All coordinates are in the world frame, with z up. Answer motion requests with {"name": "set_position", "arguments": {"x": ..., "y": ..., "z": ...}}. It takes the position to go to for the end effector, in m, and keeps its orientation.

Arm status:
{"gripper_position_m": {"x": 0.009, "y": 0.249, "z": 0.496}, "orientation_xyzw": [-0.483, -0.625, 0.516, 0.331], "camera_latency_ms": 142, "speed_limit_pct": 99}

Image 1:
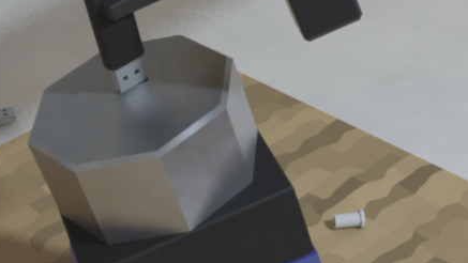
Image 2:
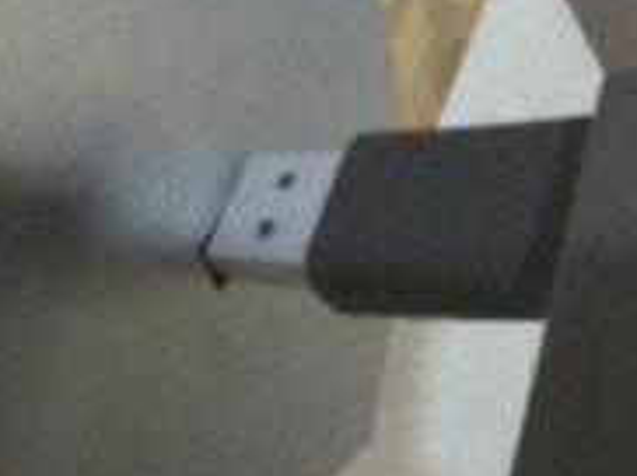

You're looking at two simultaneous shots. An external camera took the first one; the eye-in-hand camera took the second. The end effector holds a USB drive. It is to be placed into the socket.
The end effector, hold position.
{"name": "set_position", "arguments": {"x": 0.009, "y": 0.249, "z": 0.496}}
